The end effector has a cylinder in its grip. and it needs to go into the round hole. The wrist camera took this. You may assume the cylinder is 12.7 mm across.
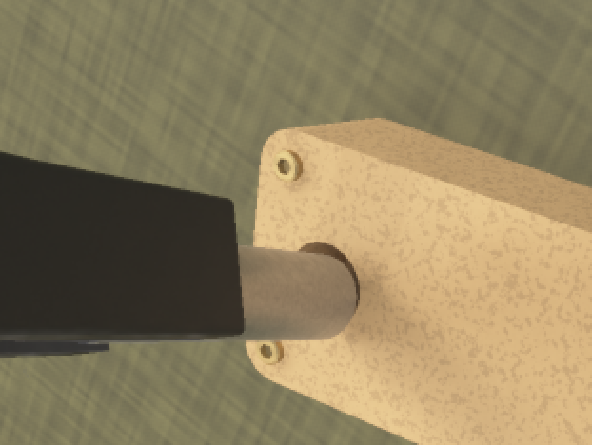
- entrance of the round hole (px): (323,284)
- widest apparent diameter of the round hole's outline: 88 px
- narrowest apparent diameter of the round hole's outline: 67 px
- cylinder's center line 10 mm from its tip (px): (275,295)
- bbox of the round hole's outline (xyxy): [288, 241, 359, 326]
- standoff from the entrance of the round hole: 4.9 mm
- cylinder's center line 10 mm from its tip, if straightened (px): (271,313)
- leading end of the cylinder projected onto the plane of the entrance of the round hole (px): (340,289)
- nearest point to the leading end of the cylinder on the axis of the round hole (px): (302,291)
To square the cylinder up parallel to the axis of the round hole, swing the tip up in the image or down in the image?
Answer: up
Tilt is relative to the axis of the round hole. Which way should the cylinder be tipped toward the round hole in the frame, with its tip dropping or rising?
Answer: rising
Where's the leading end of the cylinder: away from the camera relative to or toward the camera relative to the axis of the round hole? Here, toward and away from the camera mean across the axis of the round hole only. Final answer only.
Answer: toward
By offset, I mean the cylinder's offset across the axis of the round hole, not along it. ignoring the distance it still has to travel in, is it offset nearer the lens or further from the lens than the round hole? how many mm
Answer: nearer the lens, 2.7 mm
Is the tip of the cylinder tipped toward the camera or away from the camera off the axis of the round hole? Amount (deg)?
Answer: 9° away
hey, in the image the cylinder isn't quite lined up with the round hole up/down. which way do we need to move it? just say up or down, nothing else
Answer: up
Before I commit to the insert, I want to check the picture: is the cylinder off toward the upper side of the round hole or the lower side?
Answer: It's off toward the lower side in the picture.
